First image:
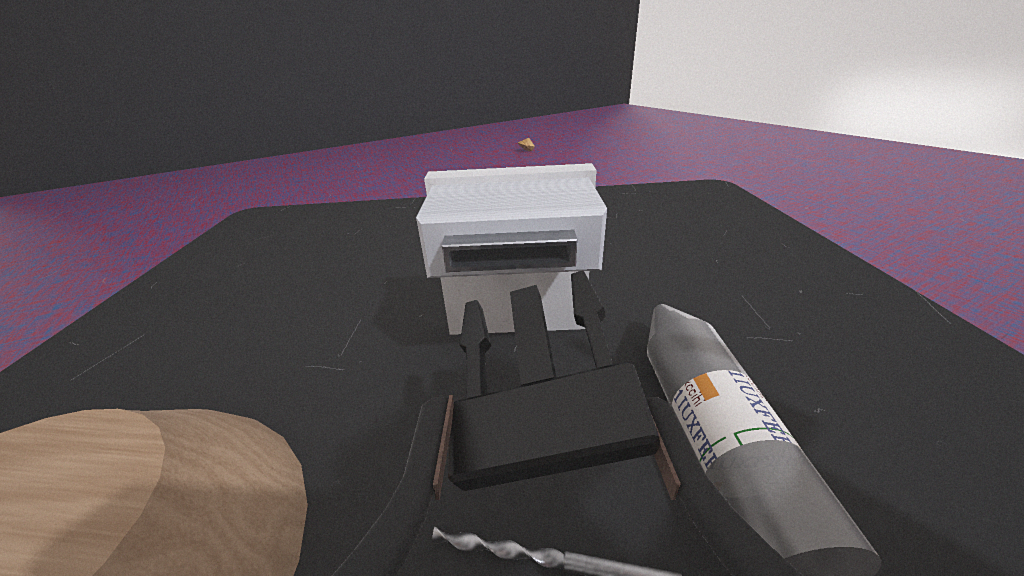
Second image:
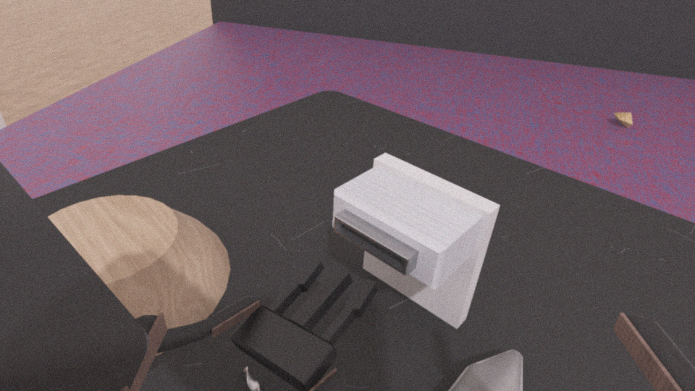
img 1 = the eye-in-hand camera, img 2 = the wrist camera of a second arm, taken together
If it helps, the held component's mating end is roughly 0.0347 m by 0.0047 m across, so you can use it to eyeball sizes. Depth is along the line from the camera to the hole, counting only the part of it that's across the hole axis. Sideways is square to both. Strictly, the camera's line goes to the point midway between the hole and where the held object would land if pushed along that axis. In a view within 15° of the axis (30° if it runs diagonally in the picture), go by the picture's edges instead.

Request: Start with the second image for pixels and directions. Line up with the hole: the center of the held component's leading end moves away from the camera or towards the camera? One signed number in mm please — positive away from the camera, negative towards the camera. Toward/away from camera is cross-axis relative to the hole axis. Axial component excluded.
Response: 1.2

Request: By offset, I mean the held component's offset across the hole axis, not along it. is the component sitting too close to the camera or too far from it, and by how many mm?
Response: too close to the camera, 1.2 mm

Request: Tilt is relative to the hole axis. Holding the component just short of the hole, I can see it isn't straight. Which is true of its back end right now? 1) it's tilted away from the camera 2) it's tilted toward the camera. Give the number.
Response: 1

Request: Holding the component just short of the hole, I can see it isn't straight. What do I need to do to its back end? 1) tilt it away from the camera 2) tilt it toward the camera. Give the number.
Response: 2

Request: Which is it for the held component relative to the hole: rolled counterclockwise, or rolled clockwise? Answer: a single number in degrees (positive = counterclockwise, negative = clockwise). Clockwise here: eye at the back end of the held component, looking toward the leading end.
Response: 15

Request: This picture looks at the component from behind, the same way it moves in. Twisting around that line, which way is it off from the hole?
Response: Counterclockwise.

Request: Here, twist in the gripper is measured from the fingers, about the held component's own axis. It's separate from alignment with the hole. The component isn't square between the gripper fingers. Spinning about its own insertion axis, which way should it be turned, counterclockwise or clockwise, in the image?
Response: clockwise

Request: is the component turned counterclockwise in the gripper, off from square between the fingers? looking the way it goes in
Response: yes

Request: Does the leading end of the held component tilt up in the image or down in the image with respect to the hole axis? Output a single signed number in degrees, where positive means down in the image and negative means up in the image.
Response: -11

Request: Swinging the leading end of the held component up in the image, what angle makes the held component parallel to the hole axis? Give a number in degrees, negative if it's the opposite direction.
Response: -11
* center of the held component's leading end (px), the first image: [525, 292]
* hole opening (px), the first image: [509, 256]
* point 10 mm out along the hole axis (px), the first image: [510, 273]
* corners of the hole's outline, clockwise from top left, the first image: [447, 250], [571, 245], [570, 262], [450, 267]
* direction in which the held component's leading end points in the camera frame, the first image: [-0.08, -0.73, 0.68]
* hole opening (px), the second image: [368, 244]
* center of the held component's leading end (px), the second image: [345, 273]
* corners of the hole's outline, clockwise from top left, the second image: [336, 220], [404, 260], [402, 271], [336, 230]
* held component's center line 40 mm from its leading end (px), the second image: [272, 356]
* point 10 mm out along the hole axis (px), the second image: [352, 256]
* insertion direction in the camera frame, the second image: [0.67, -0.39, 0.64]
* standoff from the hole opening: 18.2 mm
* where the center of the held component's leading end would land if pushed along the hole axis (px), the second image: [375, 251]
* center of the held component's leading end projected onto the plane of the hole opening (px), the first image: [522, 259]

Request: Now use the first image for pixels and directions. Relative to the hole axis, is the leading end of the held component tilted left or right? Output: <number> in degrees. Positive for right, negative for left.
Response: -4

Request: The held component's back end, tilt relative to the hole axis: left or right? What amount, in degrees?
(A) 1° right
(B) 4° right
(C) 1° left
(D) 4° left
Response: B
